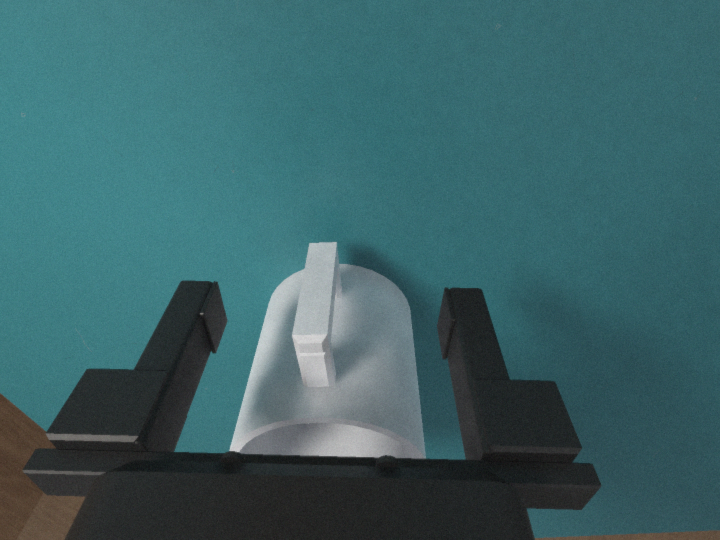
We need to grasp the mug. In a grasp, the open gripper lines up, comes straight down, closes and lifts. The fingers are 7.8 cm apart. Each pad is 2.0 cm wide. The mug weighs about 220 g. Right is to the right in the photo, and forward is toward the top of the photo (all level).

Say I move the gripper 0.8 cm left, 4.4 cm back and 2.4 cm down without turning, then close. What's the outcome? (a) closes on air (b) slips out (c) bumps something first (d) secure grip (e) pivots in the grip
c

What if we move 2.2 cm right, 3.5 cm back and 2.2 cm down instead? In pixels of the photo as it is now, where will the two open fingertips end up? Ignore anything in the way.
(299, 325) and (472, 330)
